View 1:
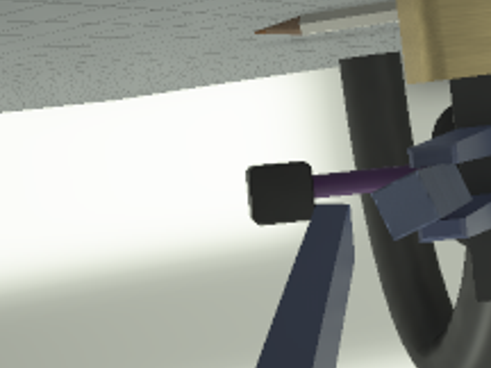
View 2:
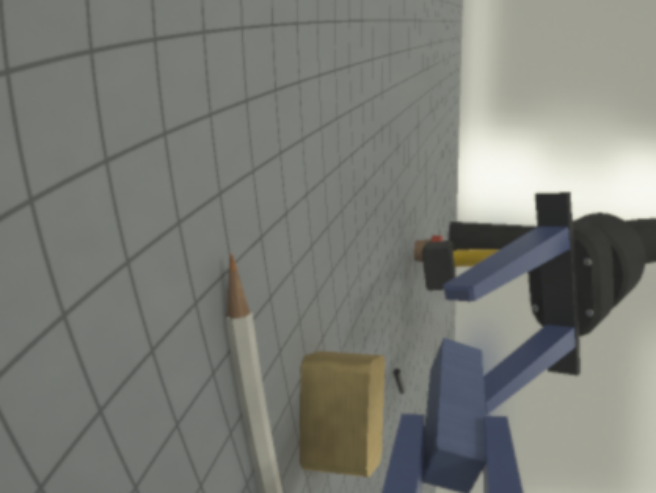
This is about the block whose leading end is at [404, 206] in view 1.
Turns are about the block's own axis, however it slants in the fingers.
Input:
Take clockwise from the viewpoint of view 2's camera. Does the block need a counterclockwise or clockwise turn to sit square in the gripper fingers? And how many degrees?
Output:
19° counterclockwise
